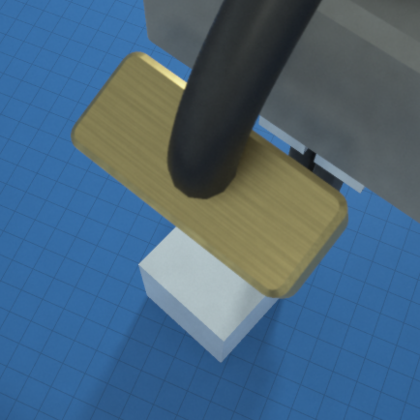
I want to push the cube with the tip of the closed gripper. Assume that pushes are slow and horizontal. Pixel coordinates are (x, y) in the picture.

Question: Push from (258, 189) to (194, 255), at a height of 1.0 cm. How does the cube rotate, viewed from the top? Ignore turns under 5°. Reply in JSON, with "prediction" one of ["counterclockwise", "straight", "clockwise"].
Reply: {"prediction": "counterclockwise"}
